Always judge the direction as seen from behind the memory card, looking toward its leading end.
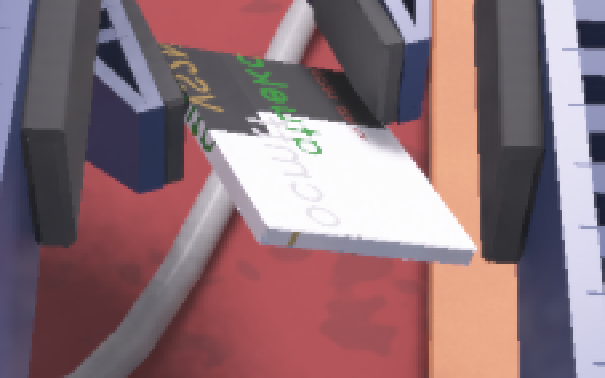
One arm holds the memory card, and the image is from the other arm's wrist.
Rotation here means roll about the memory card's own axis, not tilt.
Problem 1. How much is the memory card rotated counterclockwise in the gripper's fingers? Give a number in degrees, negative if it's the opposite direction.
25

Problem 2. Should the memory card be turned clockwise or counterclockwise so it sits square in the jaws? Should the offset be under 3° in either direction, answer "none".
Clockwise
